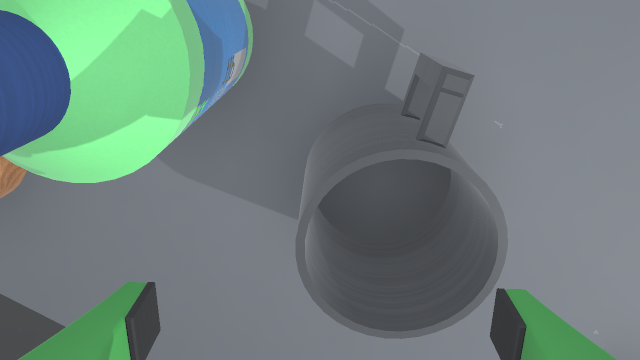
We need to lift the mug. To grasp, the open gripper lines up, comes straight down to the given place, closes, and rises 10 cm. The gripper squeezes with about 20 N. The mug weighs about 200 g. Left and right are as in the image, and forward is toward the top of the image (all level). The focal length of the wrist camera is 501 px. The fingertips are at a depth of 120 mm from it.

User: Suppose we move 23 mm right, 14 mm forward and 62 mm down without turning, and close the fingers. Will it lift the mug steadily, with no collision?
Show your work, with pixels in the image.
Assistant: Open fingertips: [277, 169] and [509, 173]
Their height above the table: 83 mm
Way in: clear.
Between the pads: nothing. They close 2 mm short of it.
Answer: No.
